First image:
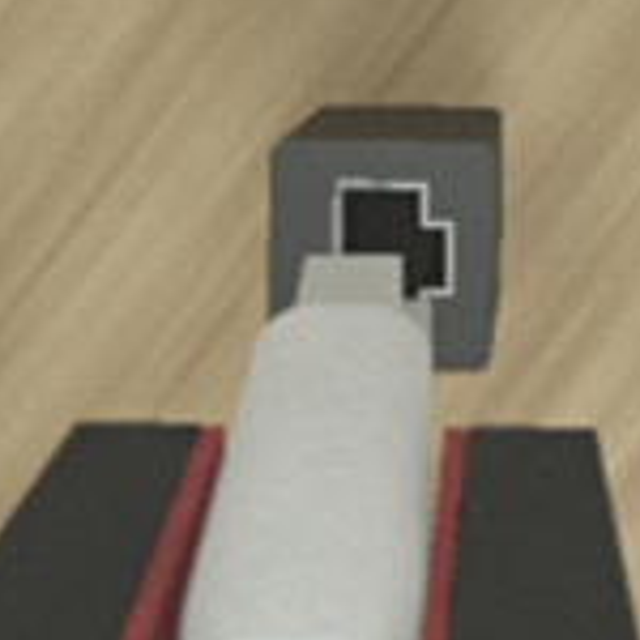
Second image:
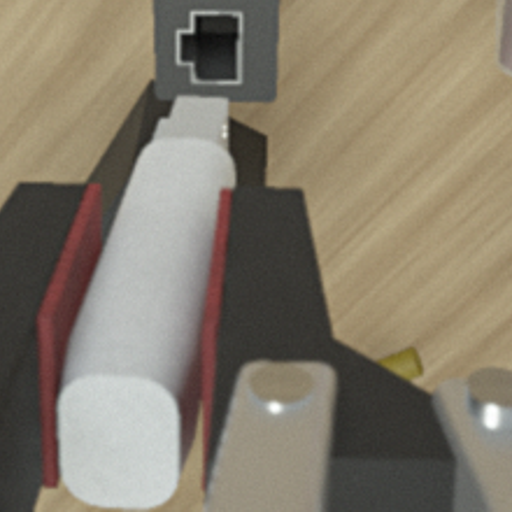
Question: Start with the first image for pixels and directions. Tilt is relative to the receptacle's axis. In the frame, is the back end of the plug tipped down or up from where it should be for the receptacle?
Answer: down
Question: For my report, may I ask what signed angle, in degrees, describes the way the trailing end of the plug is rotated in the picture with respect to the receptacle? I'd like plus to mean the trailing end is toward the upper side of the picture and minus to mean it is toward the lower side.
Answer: -9°
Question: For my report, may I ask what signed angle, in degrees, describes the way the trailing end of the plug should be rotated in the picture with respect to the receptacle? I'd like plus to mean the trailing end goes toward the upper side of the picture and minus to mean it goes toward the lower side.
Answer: +9°
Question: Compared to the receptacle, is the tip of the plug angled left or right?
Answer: Left.
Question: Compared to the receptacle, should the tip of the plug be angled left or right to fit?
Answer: Right.
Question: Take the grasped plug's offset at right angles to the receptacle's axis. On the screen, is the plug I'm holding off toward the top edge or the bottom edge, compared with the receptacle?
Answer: bottom
